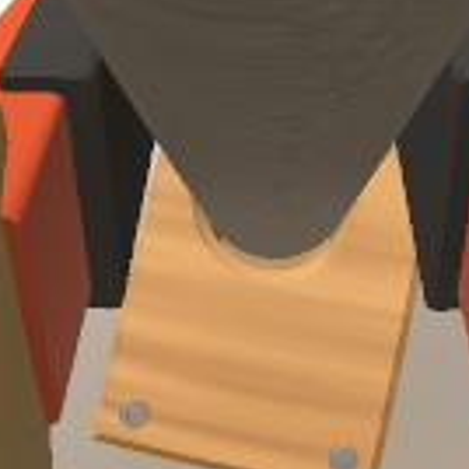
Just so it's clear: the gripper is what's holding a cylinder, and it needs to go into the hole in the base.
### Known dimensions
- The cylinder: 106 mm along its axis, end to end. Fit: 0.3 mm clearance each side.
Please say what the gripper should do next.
It's lined up and straight, so push it straight in.
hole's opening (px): [275, 200]
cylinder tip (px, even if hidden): [275, 184]
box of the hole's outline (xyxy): [205, 132, 345, 269]
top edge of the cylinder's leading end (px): [275, 125]
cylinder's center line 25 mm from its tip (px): [275, 148]
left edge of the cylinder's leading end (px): [215, 184]
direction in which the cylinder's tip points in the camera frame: [0.00, 0.30, 0.95]
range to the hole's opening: 13.5 cm
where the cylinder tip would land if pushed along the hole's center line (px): [275, 199]
